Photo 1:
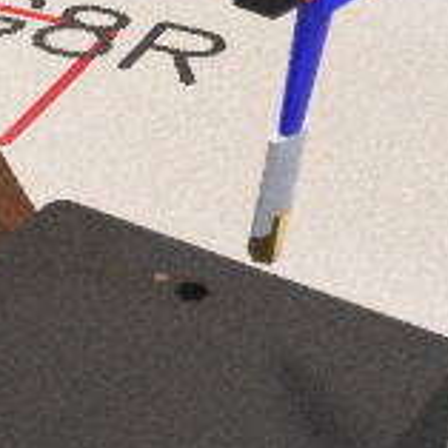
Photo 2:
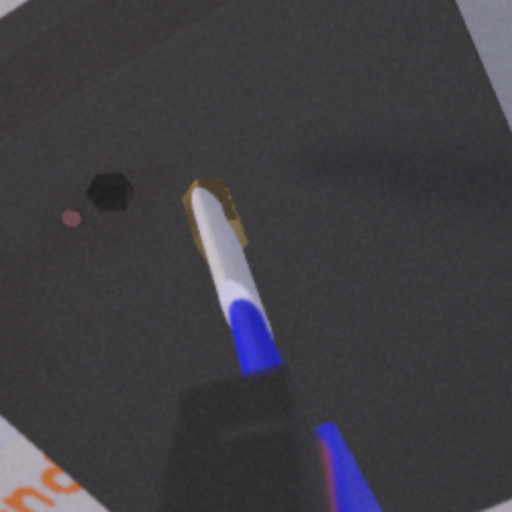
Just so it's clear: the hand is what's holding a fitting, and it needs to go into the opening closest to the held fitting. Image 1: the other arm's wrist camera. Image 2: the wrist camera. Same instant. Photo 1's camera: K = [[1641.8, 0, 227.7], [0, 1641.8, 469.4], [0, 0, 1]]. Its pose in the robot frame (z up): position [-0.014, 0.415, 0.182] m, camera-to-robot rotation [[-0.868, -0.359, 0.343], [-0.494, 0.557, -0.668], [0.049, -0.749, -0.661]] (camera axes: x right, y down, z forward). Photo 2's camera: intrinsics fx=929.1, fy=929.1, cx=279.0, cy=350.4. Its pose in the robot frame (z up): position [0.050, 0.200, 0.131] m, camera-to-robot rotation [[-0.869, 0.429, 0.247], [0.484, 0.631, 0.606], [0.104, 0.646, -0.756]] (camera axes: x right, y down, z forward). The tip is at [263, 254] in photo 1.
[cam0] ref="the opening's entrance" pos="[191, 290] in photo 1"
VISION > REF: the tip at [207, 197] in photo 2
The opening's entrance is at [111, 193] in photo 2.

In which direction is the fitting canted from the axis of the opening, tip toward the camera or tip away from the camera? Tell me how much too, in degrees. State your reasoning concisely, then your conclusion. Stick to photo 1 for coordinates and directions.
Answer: If it were straight, the fitting would be seen about 56° from end-on
It's seen about 53° from end-on
Its rear end leans 56 - 53 = 3° toward the camera, so its tip points away from the camera
Answer: Away, 3 degrees
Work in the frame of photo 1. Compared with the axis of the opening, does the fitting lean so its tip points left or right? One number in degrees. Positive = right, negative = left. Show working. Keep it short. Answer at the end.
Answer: Tip at [263, 254]
30 mm back along its center line: [303, 69]
If it were straight, that would be at [278, 59]
The difference has a component of 25.1 px right
At about 7.82 px/mm, that's 25.1 / 7.82 = 3.2 mm
Its rear end leans asin(3.2 / 30) = 6° that way, so its tip points left
Answer: -6
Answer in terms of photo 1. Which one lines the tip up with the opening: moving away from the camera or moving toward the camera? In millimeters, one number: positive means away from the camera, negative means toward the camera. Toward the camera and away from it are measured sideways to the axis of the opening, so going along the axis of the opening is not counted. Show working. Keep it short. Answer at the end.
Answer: Photo 1: tip at [263, 254], opening at [191, 290]
Photo 2: tip at [207, 197], opening at [111, 193]
Let g be the gap along the axis, d the offset away from photo 1's camera, and s the offset to the right in photo 1
s ≈ 10.0 mm
In photo 1 it looks 5.5 mm out along the axis: 0.82 g + 0.58 d - 0.01 s = 5.5
In photo 2 it looks 9.0 mm across the axis (right is positive): -0.92 d + 0.4 s = 9.0
Solving: g = 10.7 mm, d = -5.4 mm
Answer: 5.4
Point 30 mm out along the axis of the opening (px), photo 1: [199, 108]
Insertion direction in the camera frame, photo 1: [-0.05, 0.75, 0.66]
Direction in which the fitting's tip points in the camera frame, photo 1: [-0.15, 0.70, 0.70]
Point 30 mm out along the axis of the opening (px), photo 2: [100, 379]
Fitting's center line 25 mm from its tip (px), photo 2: [257, 351]
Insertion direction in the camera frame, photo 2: [-0.10, -0.65, 0.76]
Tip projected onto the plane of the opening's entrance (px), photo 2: [202, 144]
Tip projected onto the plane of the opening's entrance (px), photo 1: [258, 317]
